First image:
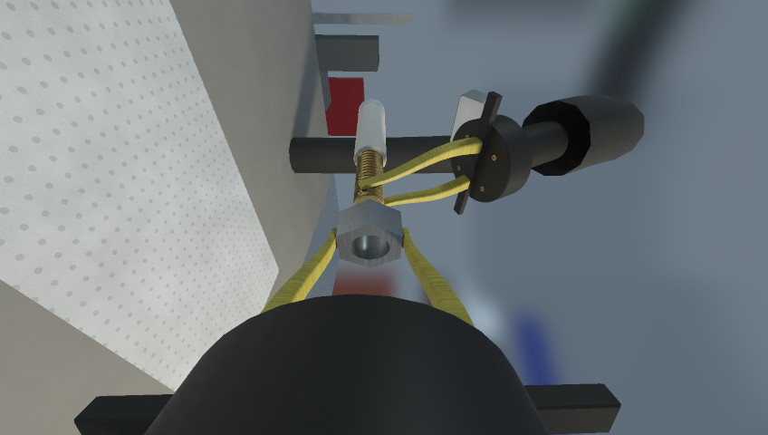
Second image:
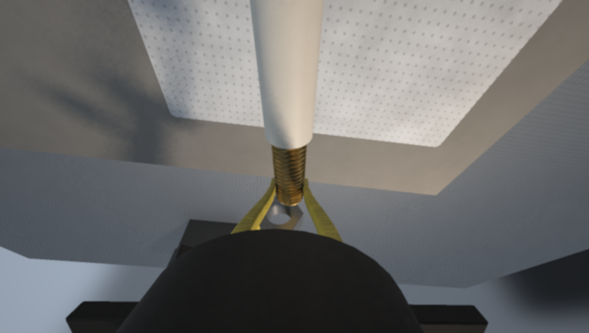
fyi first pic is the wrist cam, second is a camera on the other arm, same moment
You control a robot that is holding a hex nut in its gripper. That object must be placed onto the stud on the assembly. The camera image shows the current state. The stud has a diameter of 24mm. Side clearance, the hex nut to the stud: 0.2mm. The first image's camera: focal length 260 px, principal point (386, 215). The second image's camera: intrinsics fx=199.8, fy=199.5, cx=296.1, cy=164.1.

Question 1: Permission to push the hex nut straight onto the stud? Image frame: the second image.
No. Shift the hex nut 10 mm to the right and 1 mm away from the viewer. Then push it straight on.
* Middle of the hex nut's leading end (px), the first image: (370, 223)
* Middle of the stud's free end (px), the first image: (368, 207)
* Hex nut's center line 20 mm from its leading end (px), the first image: (369, 247)
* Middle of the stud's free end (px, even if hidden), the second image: (289, 194)
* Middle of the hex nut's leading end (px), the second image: (279, 212)
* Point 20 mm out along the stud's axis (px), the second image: (290, 208)
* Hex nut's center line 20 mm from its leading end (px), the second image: (280, 223)
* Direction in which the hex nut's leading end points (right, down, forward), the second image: [0.01, -0.72, -0.69]
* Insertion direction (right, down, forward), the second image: [0.01, -0.72, -0.69]
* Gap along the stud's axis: 24 mm
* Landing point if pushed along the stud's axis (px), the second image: (278, 196)
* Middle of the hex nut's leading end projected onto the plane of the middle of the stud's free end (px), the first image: (371, 198)
